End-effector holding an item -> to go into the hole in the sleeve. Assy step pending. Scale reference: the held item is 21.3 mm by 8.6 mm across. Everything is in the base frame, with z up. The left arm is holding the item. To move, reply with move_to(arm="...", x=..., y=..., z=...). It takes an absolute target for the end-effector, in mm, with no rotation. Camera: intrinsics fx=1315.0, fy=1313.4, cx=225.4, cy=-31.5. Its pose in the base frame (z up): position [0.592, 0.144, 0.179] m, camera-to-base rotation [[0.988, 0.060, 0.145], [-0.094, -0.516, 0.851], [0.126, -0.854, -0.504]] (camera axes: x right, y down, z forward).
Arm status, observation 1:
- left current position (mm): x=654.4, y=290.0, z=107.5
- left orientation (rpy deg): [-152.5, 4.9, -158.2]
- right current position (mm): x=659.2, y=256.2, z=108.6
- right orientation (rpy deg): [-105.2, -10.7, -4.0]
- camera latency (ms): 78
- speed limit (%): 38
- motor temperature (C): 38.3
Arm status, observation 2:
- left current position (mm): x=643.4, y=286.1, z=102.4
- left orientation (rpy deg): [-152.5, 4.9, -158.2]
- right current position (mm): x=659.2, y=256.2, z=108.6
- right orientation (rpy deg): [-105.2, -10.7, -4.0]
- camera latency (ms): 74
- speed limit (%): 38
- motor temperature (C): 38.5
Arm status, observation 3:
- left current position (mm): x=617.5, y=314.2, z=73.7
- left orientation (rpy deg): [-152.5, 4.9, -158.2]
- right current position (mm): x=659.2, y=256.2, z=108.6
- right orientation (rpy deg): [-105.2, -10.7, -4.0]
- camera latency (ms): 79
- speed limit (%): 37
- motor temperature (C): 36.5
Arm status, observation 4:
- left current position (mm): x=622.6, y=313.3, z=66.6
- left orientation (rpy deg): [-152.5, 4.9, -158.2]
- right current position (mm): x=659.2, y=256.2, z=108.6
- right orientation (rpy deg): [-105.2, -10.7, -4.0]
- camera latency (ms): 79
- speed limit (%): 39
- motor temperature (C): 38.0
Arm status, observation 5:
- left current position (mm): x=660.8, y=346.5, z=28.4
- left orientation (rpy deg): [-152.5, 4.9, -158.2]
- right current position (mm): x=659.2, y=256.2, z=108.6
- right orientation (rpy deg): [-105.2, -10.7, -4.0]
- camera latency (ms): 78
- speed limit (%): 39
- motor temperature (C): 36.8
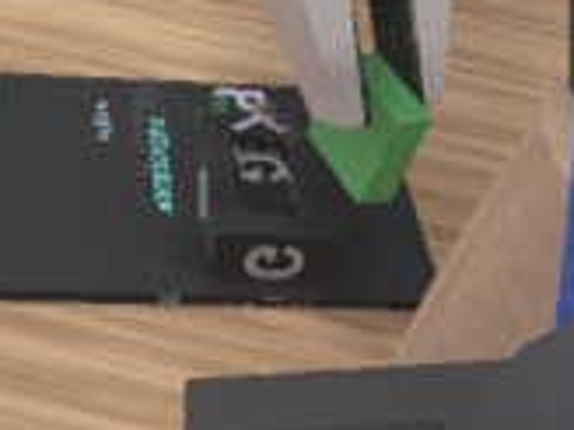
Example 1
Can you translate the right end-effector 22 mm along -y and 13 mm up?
move_to(arm="right", x=659.2, y=234.2, z=121.6)
